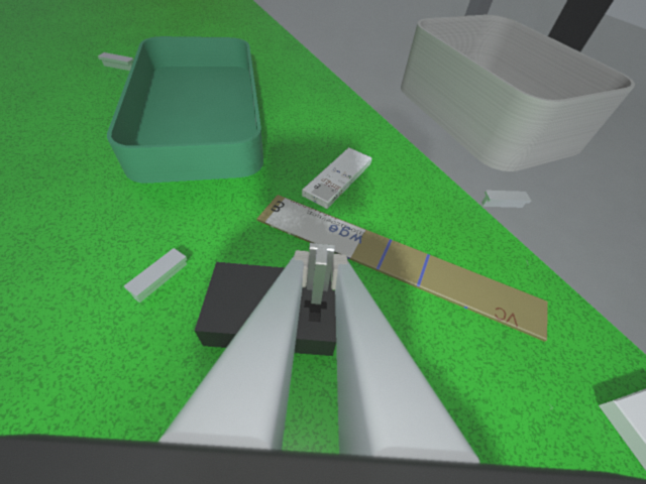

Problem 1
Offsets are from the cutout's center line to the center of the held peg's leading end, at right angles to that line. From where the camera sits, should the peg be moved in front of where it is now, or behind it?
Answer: in front
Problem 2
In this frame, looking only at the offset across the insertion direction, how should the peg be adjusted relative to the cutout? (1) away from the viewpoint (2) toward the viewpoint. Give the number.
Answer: 2
